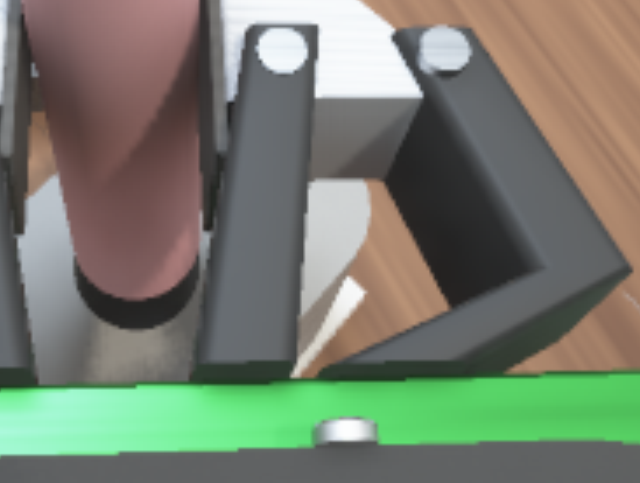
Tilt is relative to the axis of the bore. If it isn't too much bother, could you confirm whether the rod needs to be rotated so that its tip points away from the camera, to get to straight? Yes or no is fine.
Yes
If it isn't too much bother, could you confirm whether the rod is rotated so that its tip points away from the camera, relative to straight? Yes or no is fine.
No
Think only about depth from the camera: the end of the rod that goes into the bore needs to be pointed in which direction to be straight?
Away from the camera
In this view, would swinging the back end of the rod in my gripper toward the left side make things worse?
Yes
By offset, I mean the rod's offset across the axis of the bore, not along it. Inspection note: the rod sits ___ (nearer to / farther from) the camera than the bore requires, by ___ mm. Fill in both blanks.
Farther from, 1 mm
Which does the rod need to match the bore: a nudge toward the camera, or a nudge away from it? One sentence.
It needs a nudge toward the camera.
